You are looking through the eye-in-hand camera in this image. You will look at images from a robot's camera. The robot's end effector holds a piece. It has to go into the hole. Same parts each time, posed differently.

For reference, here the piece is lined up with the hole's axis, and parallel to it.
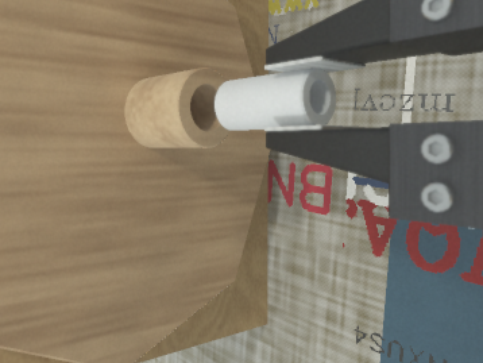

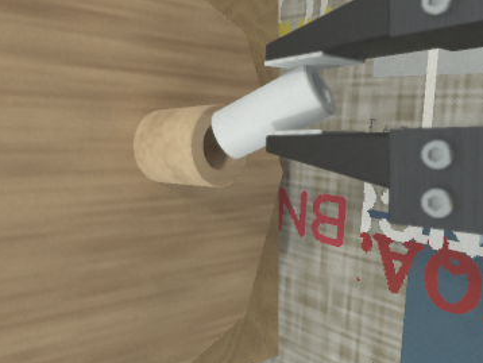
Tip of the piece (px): (227, 134)
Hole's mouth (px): (221, 145)
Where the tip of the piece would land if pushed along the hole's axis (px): (212, 135)

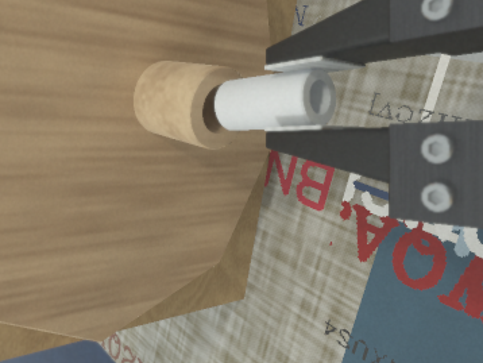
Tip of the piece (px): (232, 105)
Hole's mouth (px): (220, 108)
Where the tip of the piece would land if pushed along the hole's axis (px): (224, 104)

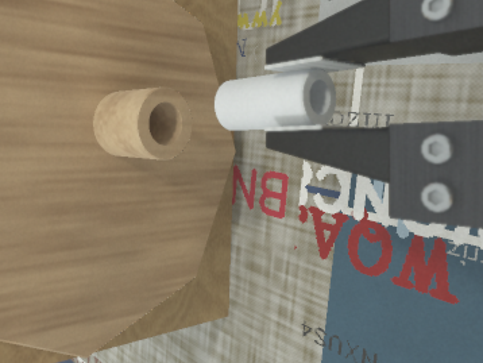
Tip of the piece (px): (232, 105)
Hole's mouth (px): (165, 123)
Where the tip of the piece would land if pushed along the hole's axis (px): (168, 108)

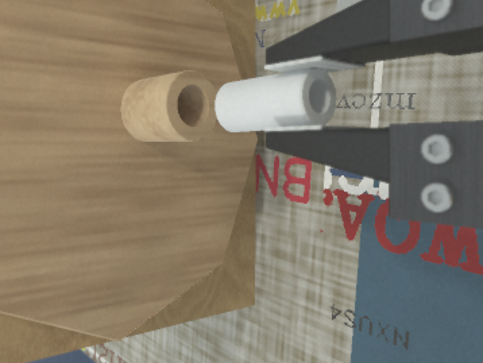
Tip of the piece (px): (233, 107)
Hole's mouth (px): (193, 105)
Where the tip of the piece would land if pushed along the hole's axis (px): (172, 112)

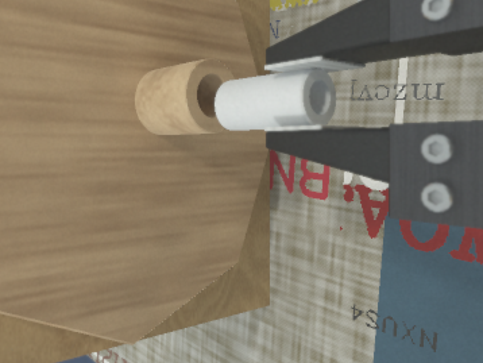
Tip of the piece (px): (232, 105)
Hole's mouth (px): (213, 95)
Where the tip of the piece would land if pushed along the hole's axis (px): (192, 109)

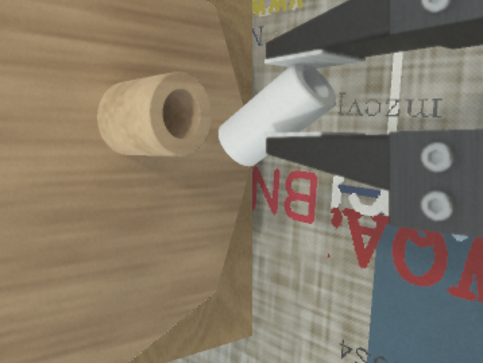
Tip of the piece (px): (238, 144)
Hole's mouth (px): (181, 113)
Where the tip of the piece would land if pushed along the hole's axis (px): (209, 144)

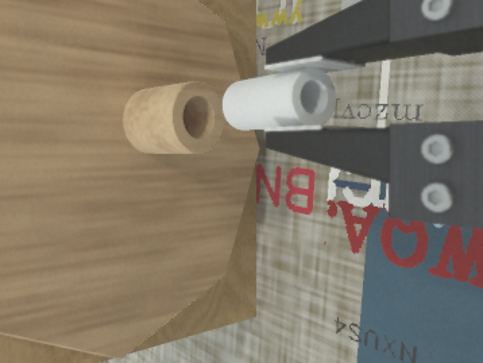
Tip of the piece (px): (243, 105)
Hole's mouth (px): (199, 117)
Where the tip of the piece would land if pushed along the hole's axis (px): (189, 110)
